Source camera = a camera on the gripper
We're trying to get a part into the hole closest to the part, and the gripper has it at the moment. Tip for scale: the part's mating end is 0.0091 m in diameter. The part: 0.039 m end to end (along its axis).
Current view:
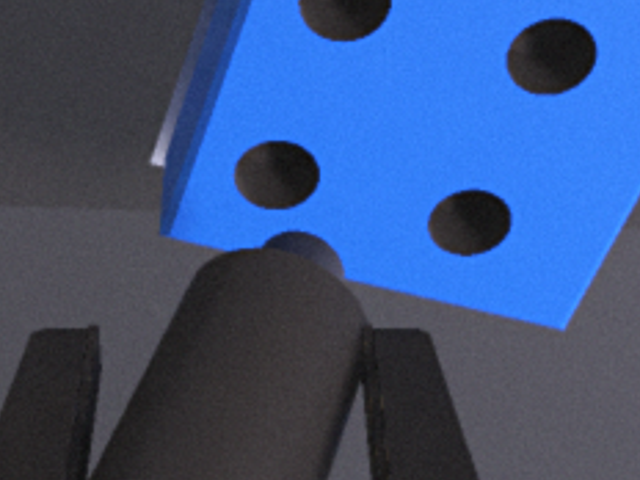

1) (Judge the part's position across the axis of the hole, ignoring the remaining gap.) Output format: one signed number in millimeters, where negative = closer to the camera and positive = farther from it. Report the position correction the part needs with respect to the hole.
6.4
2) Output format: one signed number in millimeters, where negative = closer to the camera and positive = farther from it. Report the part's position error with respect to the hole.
-6.4
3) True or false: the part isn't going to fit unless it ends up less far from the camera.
False
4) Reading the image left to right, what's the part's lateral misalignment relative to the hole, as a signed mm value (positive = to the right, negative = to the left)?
+2.3 mm
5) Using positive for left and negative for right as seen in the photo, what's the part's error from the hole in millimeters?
-2.3 mm
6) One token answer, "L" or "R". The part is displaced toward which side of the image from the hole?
R
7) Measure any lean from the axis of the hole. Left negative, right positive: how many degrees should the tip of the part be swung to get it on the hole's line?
-17°
